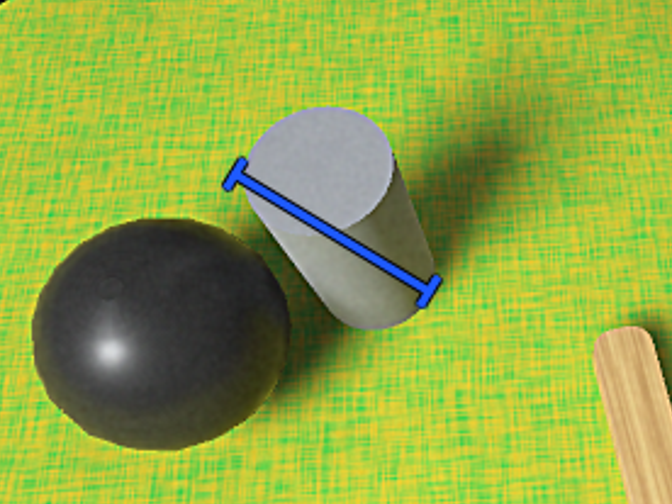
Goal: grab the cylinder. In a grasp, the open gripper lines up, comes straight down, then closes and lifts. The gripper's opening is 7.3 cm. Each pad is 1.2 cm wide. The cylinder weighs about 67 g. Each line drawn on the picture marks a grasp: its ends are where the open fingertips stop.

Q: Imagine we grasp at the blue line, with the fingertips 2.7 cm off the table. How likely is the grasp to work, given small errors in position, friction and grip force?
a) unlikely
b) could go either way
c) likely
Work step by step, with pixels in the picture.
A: Open fingertips: [235, 174] and [428, 291]
Way in: clear.
The fingers overlap it by 4.2 cm from their tips.
Width at the pads: 3.7 cm
Once gripped, the pads press on it head-on.
Weight: about 67 g
Center of mass: [352, 229], 0.2 cm horizontally from the middle of where it's gripped
The pads can hold that.
Answer: c
